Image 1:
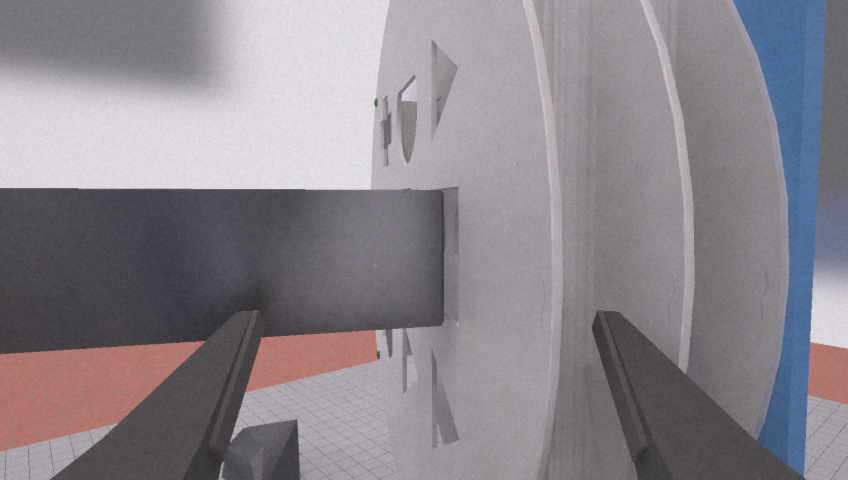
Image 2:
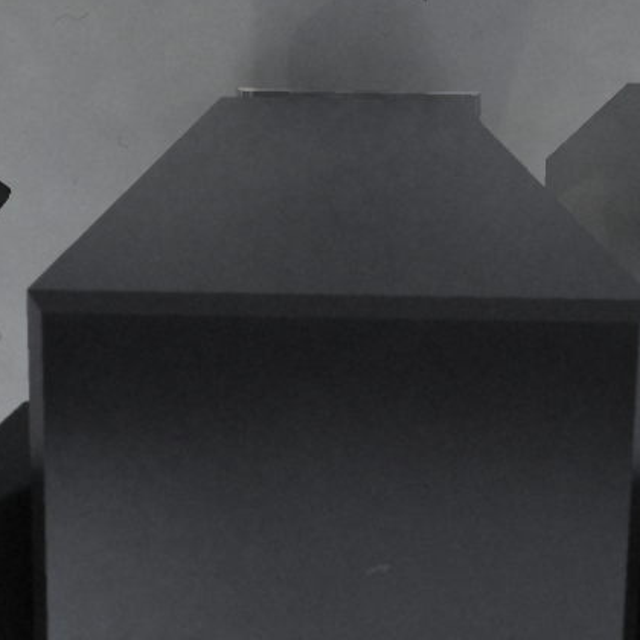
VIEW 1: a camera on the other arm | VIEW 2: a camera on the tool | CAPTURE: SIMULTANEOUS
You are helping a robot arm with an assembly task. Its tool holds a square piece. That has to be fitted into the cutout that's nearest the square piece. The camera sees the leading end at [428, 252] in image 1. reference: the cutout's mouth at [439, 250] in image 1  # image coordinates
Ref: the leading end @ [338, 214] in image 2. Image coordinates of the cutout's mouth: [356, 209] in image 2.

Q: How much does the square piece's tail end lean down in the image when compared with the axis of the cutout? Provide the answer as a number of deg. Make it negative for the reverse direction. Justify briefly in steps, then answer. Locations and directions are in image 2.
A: Leading end at [338, 214]
50 mm back along its center line: [338, 283]
If it were straight, that would be at [337, 283]
The difference has a component of 0.0 px down in the image
At about 7.32 px/mm, that's 0.0 / 7.32 = 0.0 mm
Its tail end leans asin(0.0 / 50) = 0° that way
So: 0
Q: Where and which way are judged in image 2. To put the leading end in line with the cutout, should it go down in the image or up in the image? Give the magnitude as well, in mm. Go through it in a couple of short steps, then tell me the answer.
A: Leading end at [338, 214], cutout at [356, 209]
Gap along the axis ≈ 4.7 mm
Pushed straight in, it lands at [338, 209]
Its miss has a component of 0.6 px up in the image
Scale that way ≈ 5.59 px/mm
Offset = 0.6 / 5.59 = 0.1 mm
So: down, 0.1 mm
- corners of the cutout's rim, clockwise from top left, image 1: [425, 192], [457, 188], [457, 324], [425, 299]
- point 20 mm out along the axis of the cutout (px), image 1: [381, 252]
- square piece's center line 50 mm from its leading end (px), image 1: [271, 256]
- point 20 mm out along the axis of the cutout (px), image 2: [358, 232]
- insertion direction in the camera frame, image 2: [0.01, -0.16, 0.99]
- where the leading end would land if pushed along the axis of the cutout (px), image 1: [442, 251]
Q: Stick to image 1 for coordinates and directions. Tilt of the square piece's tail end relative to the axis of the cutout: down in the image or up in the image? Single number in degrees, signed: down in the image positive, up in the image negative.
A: 0
